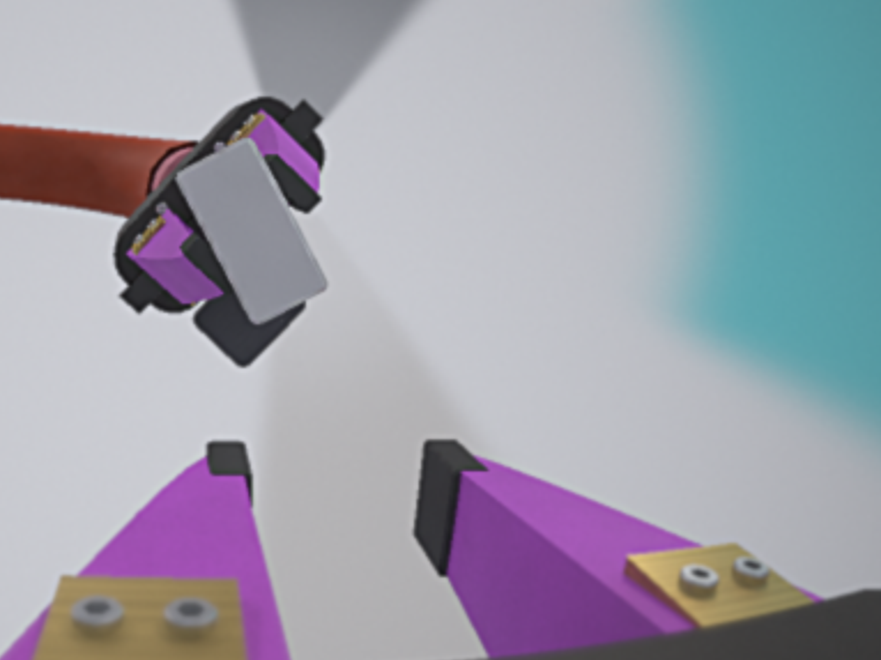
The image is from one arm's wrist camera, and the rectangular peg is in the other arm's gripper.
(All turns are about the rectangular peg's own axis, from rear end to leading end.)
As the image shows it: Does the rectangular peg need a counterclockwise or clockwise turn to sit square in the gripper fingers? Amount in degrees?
19.1° counterclockwise
